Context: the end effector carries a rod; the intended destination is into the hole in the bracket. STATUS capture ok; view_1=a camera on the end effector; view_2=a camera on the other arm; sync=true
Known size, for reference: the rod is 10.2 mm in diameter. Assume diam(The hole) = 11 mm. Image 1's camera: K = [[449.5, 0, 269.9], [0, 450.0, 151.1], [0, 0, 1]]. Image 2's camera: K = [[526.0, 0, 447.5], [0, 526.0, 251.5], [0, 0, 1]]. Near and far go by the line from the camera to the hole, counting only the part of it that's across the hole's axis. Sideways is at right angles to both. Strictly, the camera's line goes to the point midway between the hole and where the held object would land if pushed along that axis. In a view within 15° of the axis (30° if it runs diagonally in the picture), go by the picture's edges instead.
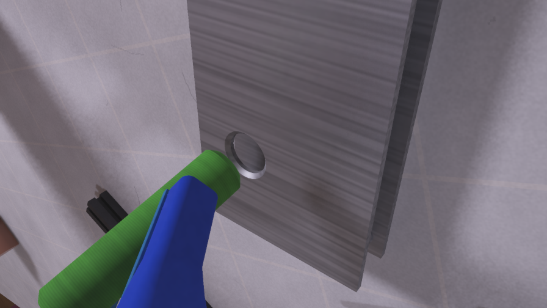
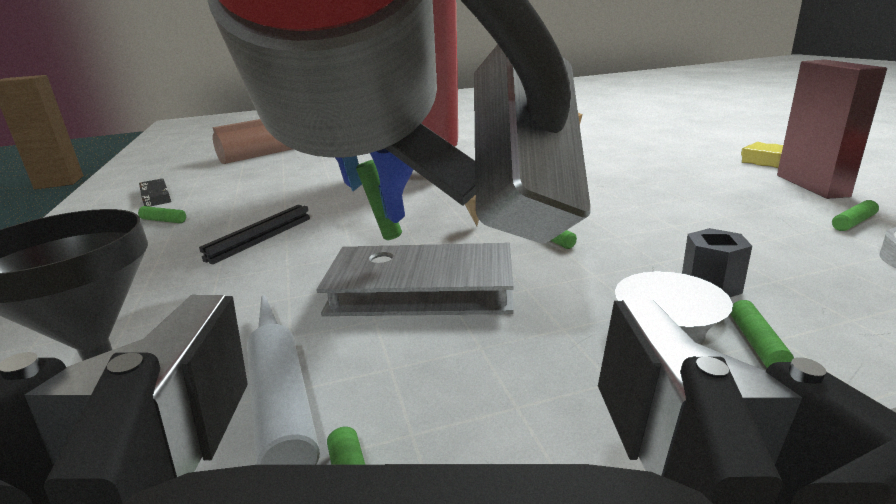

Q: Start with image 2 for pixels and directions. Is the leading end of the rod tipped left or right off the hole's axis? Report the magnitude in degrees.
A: 14° right
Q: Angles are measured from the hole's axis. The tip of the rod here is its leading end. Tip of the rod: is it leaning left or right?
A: Right.
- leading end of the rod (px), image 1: (226, 165)
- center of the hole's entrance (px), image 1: (244, 155)
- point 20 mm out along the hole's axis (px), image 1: (184, 199)
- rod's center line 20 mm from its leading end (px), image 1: (148, 234)
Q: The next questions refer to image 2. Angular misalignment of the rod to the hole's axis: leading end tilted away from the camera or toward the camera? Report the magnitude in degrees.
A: 11° toward
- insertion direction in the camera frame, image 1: [0.60, -0.46, 0.65]
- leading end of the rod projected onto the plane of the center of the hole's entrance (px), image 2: (396, 263)
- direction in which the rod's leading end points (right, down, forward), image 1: [0.68, -0.62, 0.39]
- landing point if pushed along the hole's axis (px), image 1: (271, 133)
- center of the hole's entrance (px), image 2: (381, 257)
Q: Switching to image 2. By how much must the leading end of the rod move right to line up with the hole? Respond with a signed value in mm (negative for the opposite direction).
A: -7.6
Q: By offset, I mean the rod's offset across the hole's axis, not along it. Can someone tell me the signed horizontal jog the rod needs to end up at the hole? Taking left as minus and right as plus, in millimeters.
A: -7.6 mm
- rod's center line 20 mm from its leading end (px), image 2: (379, 200)
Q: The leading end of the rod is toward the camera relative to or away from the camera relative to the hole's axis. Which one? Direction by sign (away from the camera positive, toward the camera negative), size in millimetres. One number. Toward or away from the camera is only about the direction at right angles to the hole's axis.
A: -9.9
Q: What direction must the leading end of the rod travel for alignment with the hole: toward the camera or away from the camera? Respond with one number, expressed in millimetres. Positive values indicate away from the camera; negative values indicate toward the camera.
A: +9.9
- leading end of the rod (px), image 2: (393, 237)
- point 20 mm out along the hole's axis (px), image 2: (376, 222)
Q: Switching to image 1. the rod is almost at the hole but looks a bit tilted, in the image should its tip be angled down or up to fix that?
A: its tip should be angled down.
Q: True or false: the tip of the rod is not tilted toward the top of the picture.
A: False
